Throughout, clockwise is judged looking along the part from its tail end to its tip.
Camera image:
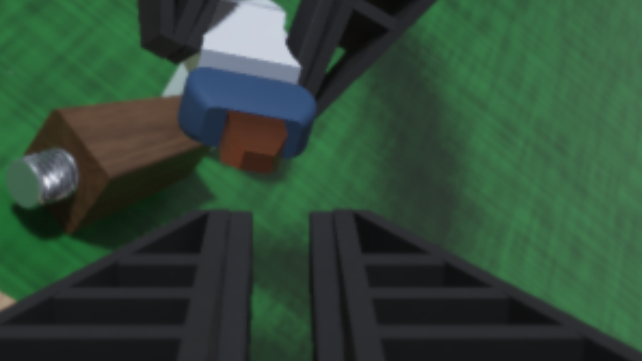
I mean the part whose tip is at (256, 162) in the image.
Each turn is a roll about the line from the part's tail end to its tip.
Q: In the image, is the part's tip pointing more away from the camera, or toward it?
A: Toward

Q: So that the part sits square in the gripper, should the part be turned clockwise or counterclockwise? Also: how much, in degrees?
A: Counterclockwise, 18°

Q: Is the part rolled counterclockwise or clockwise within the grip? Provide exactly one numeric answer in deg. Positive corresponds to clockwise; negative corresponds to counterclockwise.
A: 18
